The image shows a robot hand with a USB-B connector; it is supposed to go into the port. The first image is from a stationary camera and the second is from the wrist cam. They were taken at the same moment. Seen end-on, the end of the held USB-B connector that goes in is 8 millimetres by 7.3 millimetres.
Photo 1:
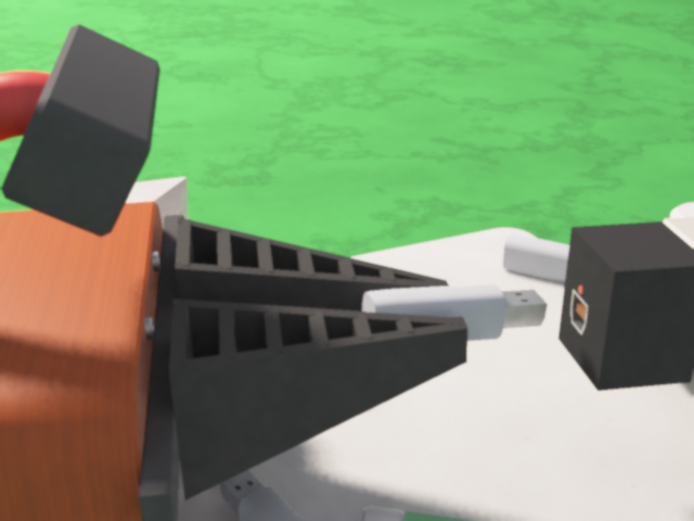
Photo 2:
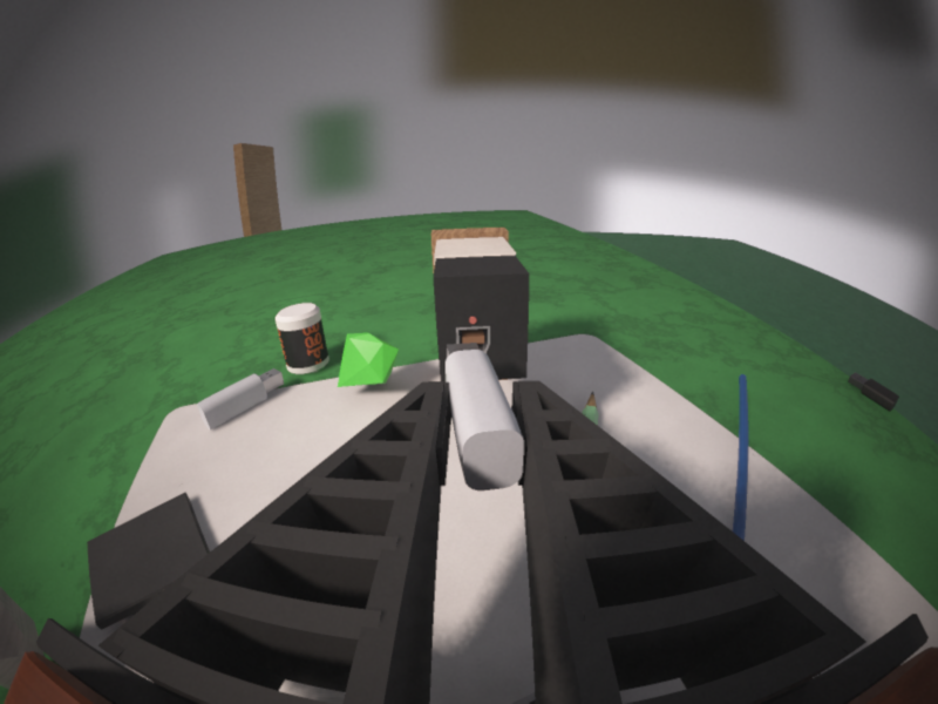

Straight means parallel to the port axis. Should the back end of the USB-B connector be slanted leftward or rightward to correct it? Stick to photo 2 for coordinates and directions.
It should be slanted leftward.

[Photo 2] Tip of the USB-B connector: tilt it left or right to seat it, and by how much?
Right by 4.8°

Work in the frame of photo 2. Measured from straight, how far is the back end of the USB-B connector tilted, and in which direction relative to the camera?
3.0°, toward the camera

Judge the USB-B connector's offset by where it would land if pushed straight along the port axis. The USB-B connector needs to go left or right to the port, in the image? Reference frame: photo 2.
Right

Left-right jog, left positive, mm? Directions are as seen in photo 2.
-3.7 mm
